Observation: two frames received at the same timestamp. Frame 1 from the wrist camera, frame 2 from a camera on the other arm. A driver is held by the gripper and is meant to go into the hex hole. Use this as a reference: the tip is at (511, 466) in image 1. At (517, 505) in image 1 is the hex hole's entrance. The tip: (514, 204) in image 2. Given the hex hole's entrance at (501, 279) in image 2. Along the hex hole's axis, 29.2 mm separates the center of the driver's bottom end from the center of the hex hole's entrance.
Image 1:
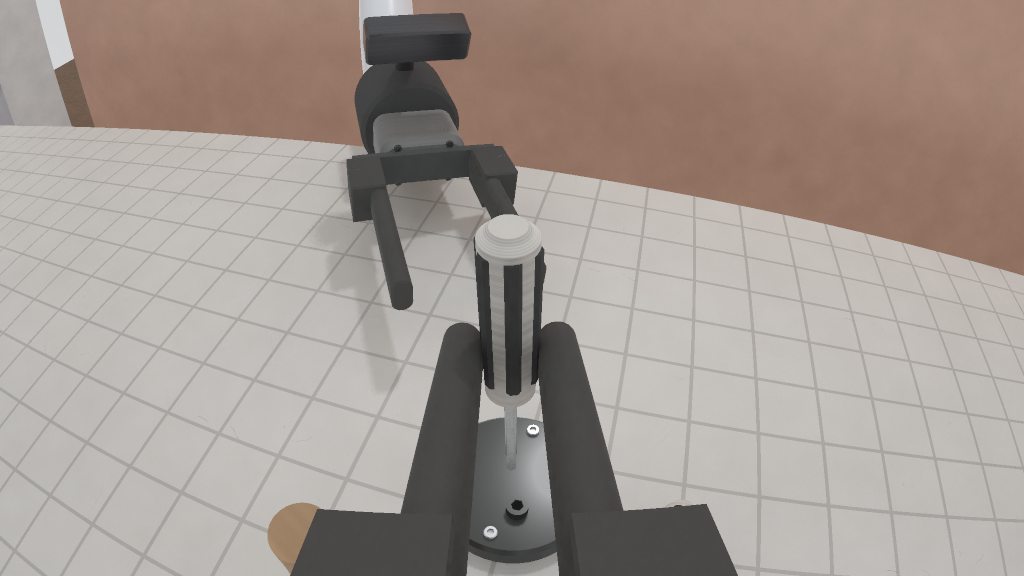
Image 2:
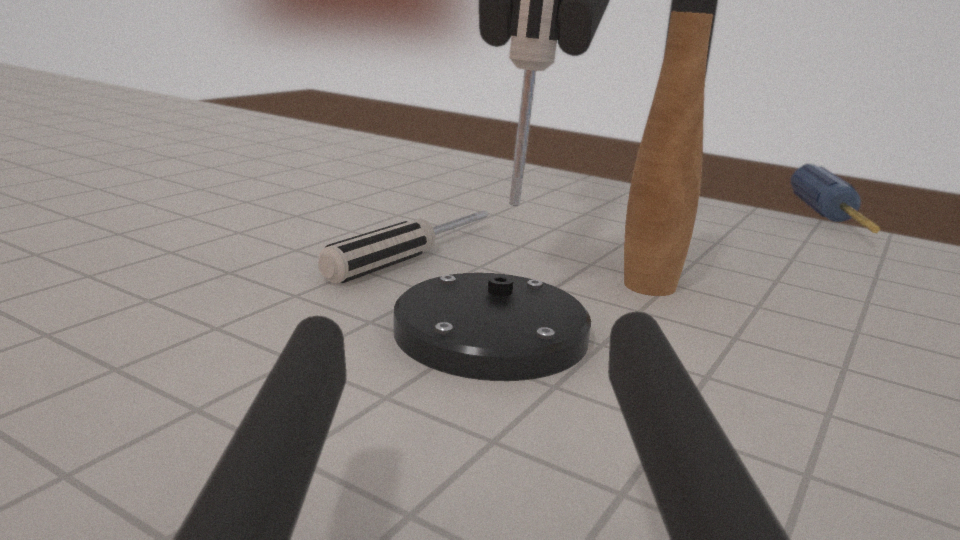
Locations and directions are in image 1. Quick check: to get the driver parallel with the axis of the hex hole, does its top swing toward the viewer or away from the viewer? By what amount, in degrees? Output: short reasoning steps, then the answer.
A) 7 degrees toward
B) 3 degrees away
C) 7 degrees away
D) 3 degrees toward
If it were straight, the driver would be seen about 31° from end-on
It's seen about 28° from end-on
Its top leans 31 - 28 = 3° toward the viewer, so its tip points away from the viewer
Final answer: B
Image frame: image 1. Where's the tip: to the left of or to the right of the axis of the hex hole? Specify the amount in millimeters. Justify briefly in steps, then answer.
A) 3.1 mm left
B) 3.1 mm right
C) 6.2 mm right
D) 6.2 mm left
Tip at (511, 466), hex hole at (517, 505)
Gap along the axis ≈ 29.2 mm
Pushed straight in, it lands at (509, 502)
Its miss has a component of 7.7 px to the left
Scale that way ≈ 2.48 px/mm
Offset = 7.7 / 2.48 = 3.1 mm
Final answer: A
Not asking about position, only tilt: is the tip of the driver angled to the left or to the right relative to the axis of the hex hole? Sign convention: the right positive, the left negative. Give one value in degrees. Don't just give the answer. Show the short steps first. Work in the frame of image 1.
Tip at (511, 466)
50 mm back along its center line: (510, 385)
If it were straight, that would be at (515, 380)
The difference has a component of 4.6 px to the left
At about 3.4 px/mm, that's 4.6 / 3.4 = 1.4 mm
Its top leans asin(1.4 / 50) = 2° that way, so its tip points to the right
Final answer: 2
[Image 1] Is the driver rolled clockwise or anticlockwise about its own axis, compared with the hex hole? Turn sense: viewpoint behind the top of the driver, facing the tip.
Clockwise
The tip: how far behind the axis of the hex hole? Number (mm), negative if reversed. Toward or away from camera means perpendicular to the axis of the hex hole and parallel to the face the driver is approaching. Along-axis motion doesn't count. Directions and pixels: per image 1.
1.0
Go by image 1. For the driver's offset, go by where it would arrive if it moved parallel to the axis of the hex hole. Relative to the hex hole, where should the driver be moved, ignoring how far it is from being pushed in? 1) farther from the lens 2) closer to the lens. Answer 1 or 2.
2
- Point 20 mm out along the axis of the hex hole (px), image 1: (518, 481)
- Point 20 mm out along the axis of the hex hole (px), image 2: (505, 227)
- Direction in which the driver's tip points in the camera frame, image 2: [-0.10, 0.94, 0.33]
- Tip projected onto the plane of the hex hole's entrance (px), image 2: (508, 281)
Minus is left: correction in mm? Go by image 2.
-2.7 mm
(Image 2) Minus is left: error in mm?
2.7 mm
